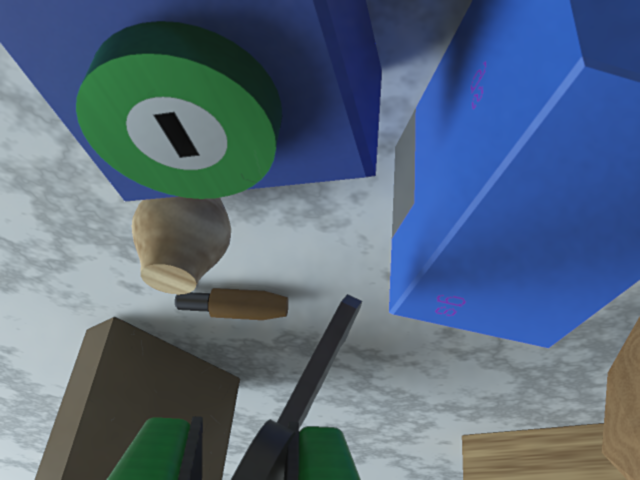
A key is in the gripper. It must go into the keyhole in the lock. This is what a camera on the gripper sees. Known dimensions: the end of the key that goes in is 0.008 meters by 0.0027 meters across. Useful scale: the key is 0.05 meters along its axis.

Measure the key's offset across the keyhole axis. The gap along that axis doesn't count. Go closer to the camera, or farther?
Closer.
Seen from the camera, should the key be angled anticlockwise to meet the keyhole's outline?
Yes
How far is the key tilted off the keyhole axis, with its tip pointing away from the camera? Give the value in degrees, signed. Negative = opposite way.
-6
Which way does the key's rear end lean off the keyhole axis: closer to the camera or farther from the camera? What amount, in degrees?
6° farther
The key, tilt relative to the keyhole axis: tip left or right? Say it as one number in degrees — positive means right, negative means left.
20
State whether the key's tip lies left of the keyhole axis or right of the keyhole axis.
Right
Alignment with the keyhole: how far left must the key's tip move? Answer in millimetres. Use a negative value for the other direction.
30.3
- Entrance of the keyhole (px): (177, 135)
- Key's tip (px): (354, 300)
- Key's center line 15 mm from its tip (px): (312, 380)
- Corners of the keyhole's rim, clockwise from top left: (152, 114), (174, 111), (200, 155), (179, 157)
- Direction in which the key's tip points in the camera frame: [0.44, -0.75, 0.48]
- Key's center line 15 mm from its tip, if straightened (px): (347, 388)
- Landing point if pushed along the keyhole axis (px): (357, 253)
